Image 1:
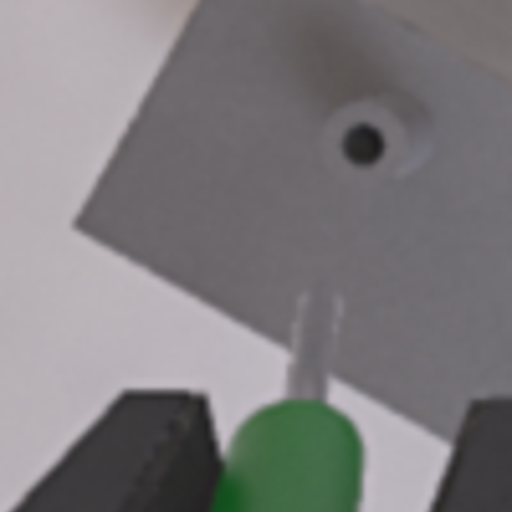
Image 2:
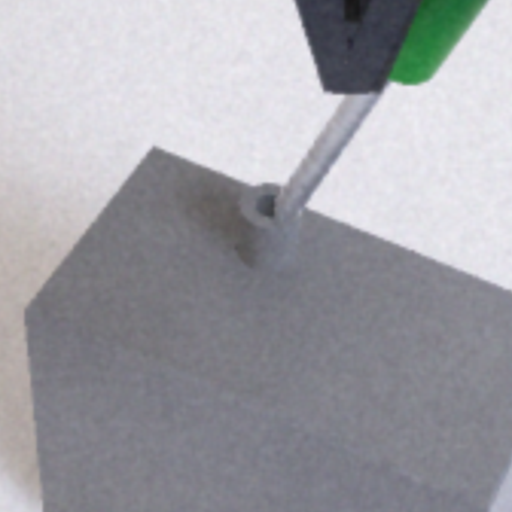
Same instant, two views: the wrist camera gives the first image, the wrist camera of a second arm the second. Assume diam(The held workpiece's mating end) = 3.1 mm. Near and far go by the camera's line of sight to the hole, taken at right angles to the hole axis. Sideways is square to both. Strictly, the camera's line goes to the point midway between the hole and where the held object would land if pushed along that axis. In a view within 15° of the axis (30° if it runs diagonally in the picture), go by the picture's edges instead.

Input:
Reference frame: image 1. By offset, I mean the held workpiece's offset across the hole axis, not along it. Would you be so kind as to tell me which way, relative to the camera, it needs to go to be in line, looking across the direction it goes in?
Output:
Toward the camera

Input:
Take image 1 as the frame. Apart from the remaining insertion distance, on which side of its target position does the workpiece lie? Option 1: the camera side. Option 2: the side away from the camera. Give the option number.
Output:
2

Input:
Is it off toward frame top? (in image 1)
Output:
No

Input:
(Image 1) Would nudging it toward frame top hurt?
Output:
No

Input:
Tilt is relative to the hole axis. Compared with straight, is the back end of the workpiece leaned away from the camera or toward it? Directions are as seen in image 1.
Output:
Toward the camera

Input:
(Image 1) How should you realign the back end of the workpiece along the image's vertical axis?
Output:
Tilt it up

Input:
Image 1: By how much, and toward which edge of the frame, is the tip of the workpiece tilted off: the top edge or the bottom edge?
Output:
15.8° toward the top edge

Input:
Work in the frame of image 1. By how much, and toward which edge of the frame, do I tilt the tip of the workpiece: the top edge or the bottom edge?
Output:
15.8° toward the bottom edge
